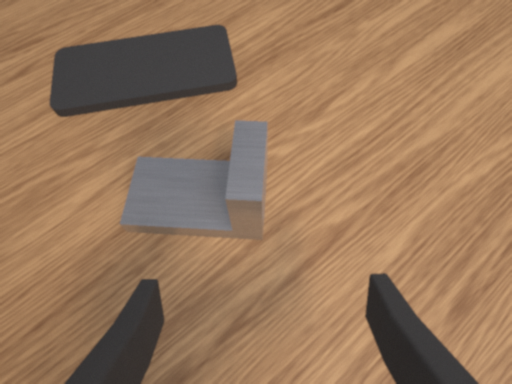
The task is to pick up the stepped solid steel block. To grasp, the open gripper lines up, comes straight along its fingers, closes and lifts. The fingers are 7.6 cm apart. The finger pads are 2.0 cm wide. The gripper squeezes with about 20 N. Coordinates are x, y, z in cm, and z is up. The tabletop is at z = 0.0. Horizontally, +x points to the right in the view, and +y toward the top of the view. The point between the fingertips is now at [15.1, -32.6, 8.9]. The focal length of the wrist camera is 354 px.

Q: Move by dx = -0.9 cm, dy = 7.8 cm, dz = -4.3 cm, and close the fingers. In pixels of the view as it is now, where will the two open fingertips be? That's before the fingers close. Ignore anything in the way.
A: [182, 177] and [313, 174]

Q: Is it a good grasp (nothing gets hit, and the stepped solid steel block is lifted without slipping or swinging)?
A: Yes
